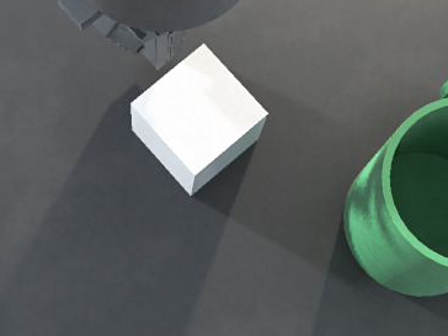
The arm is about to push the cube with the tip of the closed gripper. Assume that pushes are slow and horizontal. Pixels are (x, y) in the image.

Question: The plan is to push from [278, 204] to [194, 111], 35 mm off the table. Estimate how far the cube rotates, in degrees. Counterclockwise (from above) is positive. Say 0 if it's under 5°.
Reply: 0
